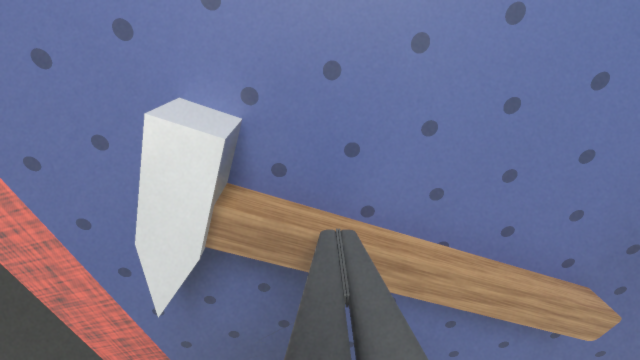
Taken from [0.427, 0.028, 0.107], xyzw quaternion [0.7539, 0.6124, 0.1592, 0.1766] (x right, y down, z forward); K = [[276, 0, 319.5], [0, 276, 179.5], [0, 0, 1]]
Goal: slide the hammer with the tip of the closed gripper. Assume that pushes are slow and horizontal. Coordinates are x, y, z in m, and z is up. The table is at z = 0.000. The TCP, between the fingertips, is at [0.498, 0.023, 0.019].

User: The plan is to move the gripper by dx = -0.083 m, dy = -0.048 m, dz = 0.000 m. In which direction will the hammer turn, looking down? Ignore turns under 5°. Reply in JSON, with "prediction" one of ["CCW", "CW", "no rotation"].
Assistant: {"prediction": "CCW"}

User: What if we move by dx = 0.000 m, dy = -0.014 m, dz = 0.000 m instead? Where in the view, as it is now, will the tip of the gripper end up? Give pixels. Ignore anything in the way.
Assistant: [304, 239]

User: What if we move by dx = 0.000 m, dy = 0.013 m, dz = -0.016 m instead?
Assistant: [362, 206]

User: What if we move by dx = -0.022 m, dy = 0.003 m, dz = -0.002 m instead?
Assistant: [334, 181]

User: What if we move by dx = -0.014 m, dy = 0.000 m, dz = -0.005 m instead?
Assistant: [330, 197]
